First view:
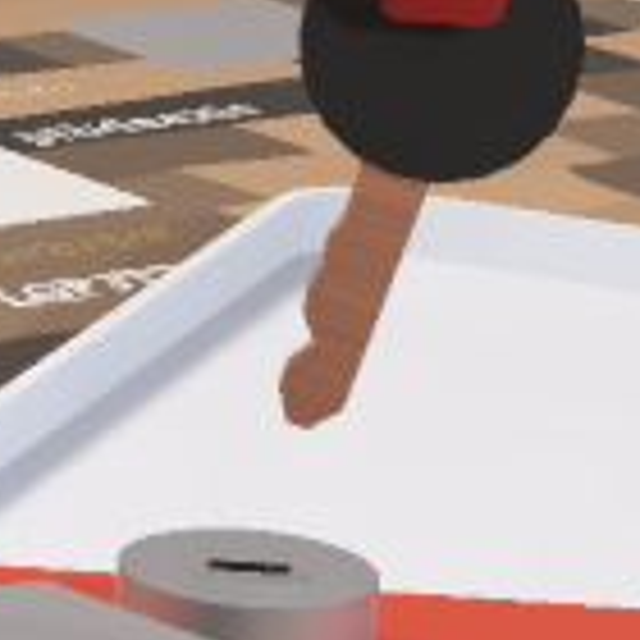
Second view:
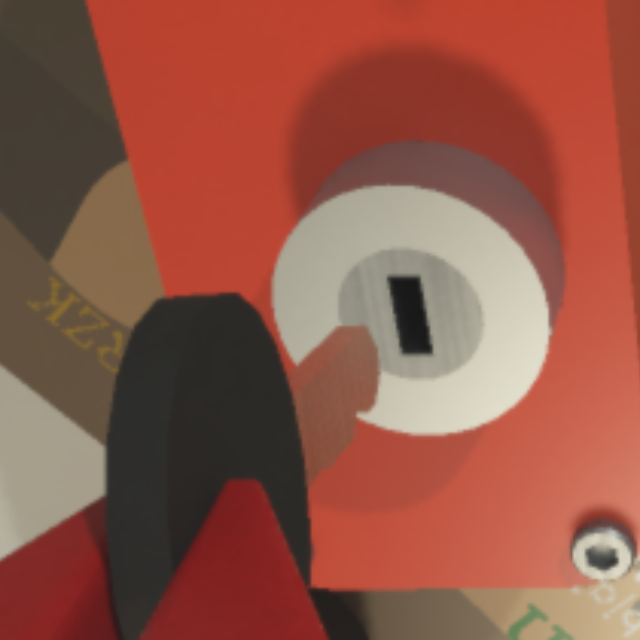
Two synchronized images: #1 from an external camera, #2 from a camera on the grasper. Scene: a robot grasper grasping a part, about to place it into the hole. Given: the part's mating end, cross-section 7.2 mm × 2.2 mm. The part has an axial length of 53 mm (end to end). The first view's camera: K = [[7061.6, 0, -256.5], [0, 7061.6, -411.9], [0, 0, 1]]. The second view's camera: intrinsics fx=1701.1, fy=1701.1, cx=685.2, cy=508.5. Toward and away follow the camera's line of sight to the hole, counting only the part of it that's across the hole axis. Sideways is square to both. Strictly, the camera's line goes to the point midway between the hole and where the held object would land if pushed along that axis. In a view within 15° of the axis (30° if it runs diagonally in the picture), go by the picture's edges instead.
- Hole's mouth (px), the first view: (248, 567)
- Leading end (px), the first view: (296, 422)
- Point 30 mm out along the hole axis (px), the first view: (270, 263)
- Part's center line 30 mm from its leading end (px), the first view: (404, 138)
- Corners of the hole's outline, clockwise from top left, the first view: (206, 560), (290, 565), (291, 575), (207, 569)
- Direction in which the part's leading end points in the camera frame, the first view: [-0.32, 0.92, 0.23]
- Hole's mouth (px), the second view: (410, 315)
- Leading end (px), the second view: (365, 361)
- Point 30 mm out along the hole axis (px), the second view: (324, 503)
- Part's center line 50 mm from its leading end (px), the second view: (165, 580)
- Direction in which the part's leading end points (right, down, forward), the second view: [0.03, -0.32, 0.95]
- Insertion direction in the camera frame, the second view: [0.08, -0.56, 0.82]
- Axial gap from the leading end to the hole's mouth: 1.46 cm
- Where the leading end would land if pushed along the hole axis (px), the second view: (404, 279)
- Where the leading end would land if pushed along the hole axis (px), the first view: (286, 570)

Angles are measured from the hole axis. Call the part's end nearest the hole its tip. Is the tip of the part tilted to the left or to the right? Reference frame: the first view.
The tip is tilted to the left.

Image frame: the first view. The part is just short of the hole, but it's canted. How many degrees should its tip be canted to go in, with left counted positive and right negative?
-15.9°

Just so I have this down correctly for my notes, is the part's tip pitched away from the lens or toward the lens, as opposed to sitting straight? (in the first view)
Away

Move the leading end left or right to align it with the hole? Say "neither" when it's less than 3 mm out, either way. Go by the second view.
neither
